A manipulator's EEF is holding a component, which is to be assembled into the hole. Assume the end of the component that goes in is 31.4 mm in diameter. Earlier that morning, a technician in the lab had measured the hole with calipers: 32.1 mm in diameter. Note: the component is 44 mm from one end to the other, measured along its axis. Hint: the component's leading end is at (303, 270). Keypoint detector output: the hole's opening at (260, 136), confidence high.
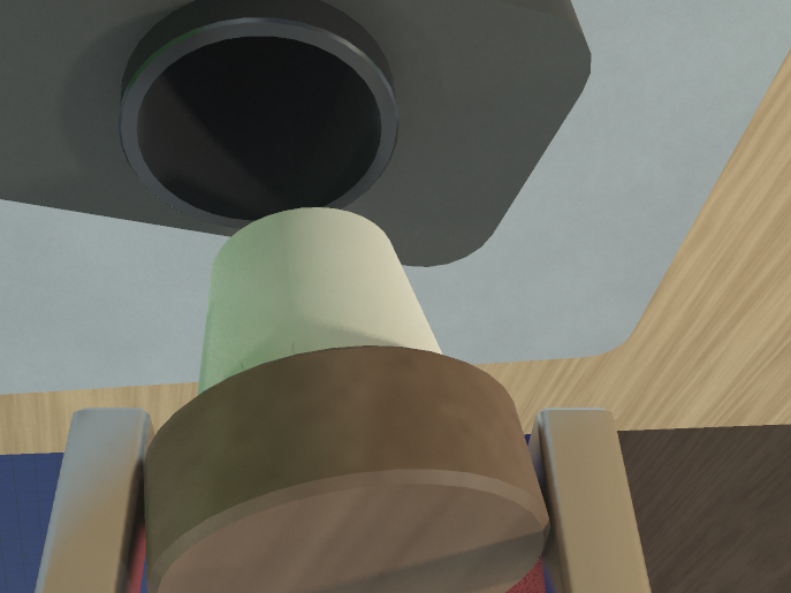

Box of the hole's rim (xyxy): [136, 36, 381, 220]
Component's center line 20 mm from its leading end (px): (323, 395)
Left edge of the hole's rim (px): (137, 141)
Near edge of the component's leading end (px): (301, 208)
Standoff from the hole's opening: 11.4 mm
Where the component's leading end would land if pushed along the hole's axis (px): (299, 210)
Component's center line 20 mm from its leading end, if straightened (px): (311, 394)
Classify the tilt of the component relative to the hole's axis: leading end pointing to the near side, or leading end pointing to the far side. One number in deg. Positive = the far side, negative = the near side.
-1
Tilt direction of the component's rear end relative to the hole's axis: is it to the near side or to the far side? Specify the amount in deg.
1° to the far side
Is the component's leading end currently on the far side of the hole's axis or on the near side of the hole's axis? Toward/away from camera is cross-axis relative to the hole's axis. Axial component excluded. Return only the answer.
Far side
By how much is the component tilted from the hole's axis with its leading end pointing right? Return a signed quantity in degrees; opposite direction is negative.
-4
